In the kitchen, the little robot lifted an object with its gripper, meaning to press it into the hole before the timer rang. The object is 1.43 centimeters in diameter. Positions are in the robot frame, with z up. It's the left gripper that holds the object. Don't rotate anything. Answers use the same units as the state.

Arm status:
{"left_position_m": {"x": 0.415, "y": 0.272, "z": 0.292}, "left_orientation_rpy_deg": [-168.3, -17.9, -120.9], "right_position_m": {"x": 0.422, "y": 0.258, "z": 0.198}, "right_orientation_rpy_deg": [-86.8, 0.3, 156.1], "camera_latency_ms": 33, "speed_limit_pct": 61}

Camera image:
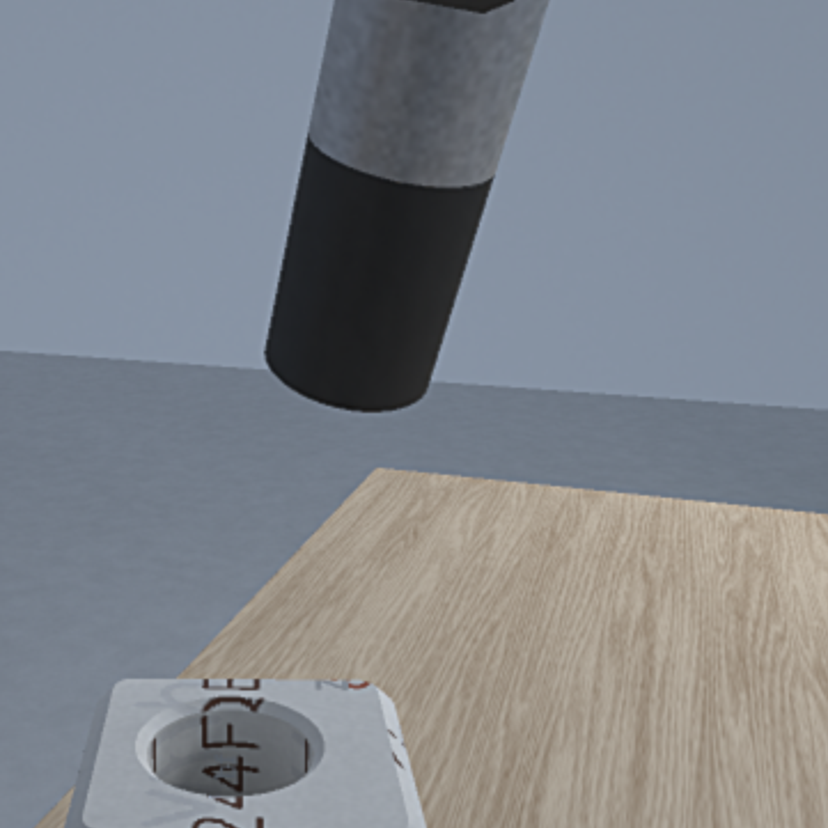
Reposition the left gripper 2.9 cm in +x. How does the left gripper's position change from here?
{"x": 0.029, "y": 0.000, "z": 0.000}
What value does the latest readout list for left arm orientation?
[-168.3, -17.9, -120.9]
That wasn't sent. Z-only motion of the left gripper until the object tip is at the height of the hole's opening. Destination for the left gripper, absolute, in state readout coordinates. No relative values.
{"x": 0.415, "y": 0.272, "z": 0.260}
